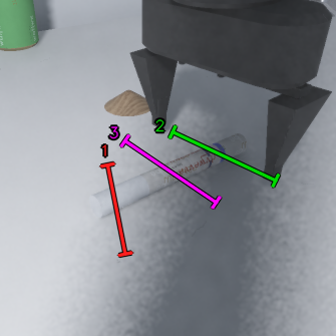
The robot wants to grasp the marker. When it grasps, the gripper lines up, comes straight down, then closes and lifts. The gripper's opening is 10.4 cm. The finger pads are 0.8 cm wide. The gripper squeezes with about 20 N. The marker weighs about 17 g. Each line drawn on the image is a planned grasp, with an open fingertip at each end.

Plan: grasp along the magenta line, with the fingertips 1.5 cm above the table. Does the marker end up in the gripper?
No
